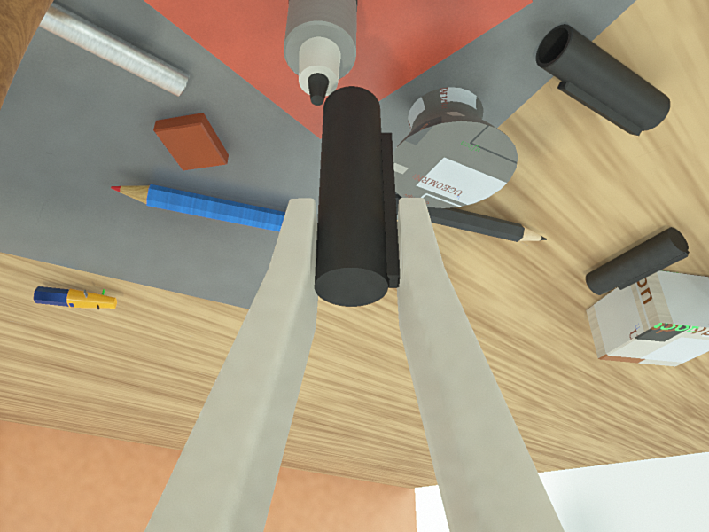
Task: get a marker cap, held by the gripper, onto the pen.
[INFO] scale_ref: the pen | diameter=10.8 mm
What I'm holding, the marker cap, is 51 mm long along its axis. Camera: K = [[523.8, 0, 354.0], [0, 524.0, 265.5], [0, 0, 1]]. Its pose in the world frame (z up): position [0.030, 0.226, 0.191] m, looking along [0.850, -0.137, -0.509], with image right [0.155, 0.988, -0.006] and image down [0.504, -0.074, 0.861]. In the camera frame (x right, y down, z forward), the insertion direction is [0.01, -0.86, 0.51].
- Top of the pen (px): [317, 100]
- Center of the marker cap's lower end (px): [351, 109]
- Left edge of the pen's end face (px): [310, 100]
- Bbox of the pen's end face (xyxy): [310, 95, 323, 105]
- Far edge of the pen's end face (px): [317, 105]
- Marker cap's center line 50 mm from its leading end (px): [351, 281]
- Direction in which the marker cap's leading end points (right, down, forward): [0.00, -0.83, 0.56]
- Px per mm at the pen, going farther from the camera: 3.2
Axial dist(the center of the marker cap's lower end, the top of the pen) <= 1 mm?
Yes
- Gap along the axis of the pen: 0.1 cm
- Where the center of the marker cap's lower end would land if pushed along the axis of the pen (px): [351, 107]
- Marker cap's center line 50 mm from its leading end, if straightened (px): [349, 290]
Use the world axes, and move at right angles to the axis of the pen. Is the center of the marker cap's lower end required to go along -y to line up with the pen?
Yes
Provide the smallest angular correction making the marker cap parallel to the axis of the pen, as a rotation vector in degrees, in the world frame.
[1, 4, 0]
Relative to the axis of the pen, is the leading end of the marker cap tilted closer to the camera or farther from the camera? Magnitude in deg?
Farther, 4 deg
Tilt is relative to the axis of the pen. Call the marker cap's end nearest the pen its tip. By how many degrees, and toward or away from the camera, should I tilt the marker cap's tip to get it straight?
4 degrees, toward the camera.
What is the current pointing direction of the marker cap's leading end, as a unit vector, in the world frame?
[0.06, -0.02, -1.00]
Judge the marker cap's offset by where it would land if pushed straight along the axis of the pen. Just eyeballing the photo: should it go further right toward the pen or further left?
It should go further left.
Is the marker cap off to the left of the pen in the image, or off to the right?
It's off to the right.
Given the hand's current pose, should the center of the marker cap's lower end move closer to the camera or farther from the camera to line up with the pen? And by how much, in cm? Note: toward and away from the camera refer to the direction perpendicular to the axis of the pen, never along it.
Closer, 0.2 cm
